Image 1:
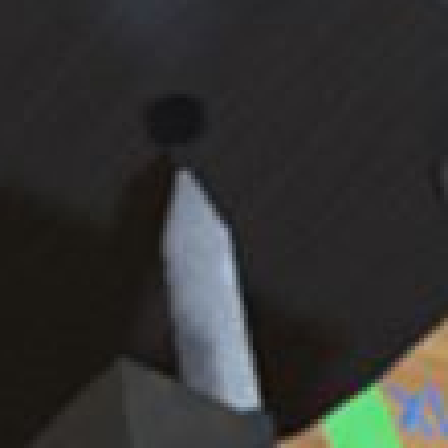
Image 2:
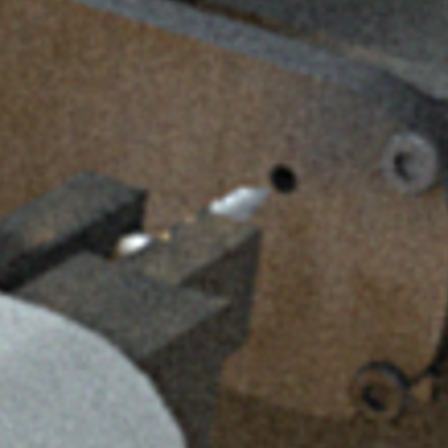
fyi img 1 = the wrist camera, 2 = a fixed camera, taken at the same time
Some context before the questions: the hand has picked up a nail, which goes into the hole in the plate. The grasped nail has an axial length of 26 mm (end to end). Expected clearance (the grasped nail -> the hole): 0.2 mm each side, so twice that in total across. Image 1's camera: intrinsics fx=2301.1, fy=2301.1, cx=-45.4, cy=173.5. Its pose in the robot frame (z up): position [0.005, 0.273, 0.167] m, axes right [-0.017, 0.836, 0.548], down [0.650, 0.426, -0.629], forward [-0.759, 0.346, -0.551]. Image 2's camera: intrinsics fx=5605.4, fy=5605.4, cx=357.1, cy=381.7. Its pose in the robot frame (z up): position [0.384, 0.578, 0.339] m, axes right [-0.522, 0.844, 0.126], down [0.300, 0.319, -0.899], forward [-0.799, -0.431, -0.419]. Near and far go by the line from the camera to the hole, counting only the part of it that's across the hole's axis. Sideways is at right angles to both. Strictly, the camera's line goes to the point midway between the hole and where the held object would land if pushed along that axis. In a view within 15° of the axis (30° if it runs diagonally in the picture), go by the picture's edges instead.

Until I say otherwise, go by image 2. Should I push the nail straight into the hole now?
Yes. It's lined up and straight, so guide it straight in.
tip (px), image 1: [183, 173]
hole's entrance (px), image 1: [174, 120]
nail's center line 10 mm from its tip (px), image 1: [210, 334]
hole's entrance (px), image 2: [283, 179]
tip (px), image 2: [266, 190]
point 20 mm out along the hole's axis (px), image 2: [188, 238]
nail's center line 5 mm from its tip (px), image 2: [243, 204]
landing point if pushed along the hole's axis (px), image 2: [283, 180]
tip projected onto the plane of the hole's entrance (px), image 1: [174, 120]
